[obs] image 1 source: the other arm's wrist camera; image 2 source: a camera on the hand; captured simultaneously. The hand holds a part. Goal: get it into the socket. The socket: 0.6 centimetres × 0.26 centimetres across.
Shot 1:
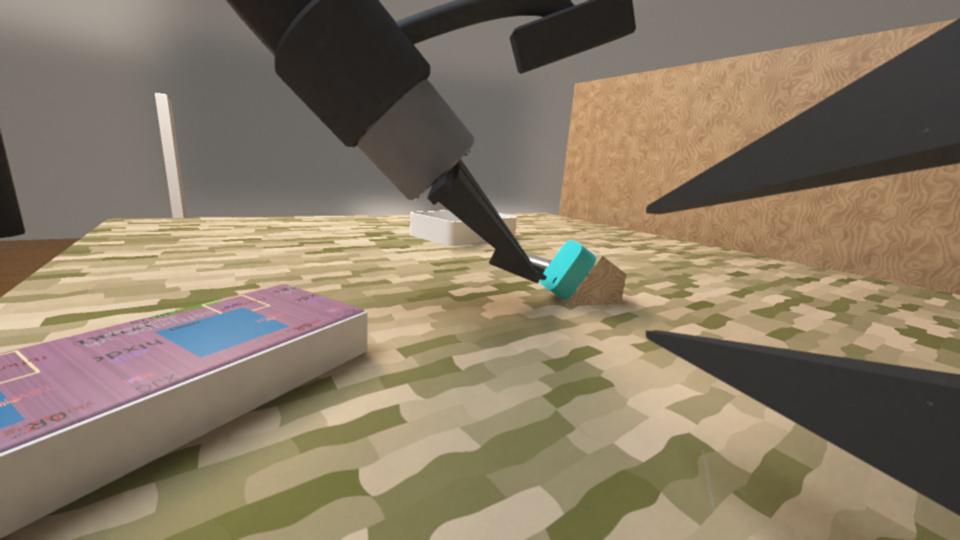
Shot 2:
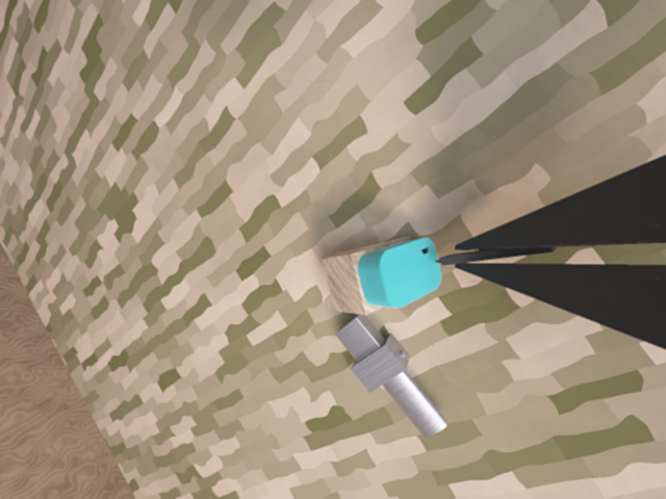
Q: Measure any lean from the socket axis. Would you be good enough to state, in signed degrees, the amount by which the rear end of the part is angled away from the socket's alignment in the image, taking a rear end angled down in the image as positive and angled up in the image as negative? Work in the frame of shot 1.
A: +10°
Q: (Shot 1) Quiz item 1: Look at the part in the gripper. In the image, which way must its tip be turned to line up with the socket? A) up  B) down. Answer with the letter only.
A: B
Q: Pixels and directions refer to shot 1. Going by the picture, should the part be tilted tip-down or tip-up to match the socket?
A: tip-down
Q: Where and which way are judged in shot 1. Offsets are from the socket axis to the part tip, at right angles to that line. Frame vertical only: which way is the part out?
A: Toward the bottom
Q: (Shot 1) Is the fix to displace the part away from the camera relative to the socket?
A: No
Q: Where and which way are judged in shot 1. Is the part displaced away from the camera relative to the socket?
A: Yes
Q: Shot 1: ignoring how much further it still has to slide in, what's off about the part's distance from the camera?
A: it's too far
